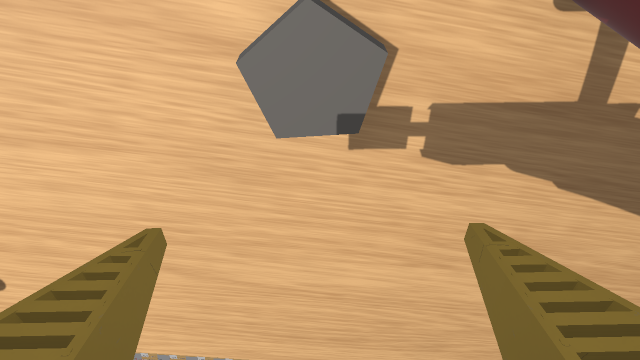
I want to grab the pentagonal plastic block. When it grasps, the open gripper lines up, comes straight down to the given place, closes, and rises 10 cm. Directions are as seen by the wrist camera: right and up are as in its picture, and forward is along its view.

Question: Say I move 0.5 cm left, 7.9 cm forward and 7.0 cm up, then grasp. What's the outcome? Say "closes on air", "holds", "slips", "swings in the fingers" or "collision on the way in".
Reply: closes on air
